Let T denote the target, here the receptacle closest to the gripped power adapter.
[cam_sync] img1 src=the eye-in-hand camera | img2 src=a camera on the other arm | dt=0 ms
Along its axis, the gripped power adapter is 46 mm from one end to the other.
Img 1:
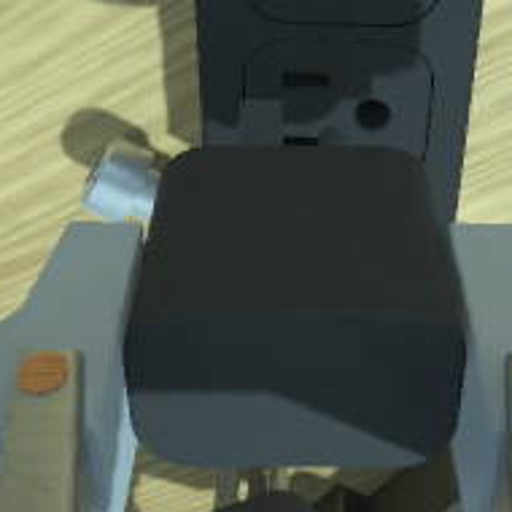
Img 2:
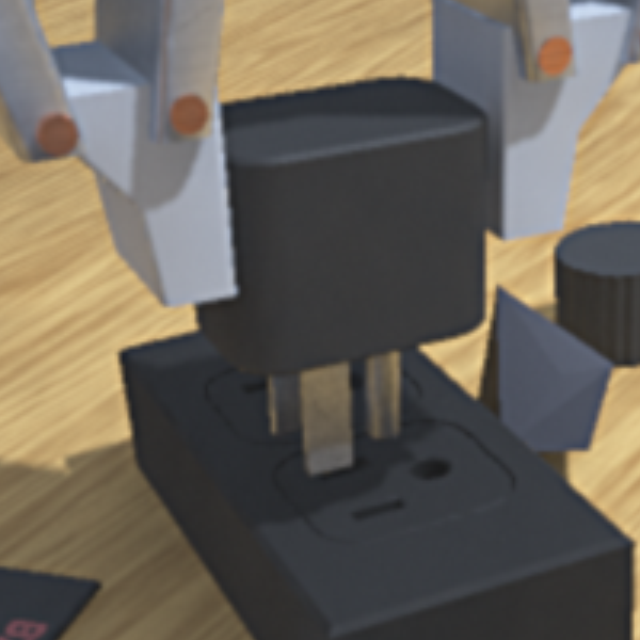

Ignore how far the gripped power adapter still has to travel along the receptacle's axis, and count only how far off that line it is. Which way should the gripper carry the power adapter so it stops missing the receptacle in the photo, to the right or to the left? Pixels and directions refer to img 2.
It should carry it to the right.
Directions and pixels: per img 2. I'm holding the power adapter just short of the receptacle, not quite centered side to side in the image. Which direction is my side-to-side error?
Leftward.
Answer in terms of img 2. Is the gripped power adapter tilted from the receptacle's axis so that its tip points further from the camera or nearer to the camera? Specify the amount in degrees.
1° nearer
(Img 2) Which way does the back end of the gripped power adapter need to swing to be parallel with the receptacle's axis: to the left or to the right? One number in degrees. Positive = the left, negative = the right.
2
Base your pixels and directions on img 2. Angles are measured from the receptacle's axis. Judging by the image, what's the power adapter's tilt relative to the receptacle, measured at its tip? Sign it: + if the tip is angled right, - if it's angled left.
-2°
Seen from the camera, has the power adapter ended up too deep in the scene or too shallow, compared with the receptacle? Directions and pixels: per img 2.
Too shallow
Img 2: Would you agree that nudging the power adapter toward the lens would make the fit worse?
Yes
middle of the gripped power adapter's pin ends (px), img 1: (295, 136)
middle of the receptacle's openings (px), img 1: (336, 114)
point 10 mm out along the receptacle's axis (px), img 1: (335, 152)
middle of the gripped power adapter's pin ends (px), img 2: (345, 442)
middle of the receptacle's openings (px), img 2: (392, 478)
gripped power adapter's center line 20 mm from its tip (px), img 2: (340, 310)
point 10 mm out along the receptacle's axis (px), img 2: (388, 416)
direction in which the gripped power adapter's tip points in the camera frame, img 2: [0.04, 0.84, 0.54]
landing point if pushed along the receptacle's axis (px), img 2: (349, 487)
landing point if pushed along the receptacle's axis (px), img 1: (297, 109)
